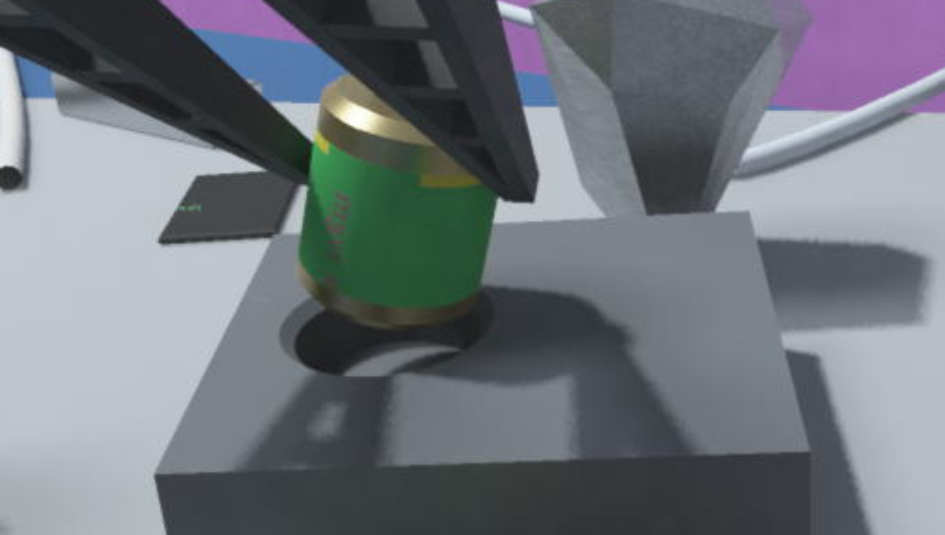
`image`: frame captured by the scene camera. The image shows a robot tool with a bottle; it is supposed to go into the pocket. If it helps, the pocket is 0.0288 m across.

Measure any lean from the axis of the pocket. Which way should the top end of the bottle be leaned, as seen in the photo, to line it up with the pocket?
Left

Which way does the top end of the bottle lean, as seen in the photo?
Right
